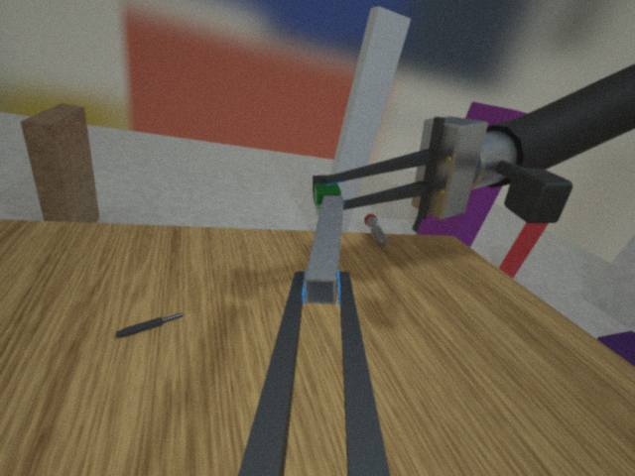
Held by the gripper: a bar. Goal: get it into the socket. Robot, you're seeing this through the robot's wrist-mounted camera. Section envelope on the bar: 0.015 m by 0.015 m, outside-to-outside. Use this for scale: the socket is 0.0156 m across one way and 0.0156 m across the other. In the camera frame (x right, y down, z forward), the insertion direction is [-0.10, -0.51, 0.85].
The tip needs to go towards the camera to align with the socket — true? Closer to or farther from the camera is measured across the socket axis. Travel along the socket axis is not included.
no
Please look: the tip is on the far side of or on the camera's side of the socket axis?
camera's side
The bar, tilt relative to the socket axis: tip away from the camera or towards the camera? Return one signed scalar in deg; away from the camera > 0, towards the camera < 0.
4
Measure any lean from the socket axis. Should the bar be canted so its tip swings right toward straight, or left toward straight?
Left
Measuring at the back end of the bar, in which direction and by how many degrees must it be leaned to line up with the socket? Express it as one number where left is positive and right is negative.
-11°
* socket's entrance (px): (328, 203)
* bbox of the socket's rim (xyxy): [319, 194, 338, 213]
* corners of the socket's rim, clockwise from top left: (319, 195), (338, 194), (338, 212), (319, 213)
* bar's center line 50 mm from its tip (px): (328, 237)
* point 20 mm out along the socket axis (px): (332, 214)
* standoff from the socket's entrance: 15.4 mm
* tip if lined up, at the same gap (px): (331, 211)
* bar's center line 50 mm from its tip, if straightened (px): (344, 237)
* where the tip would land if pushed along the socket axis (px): (330, 197)
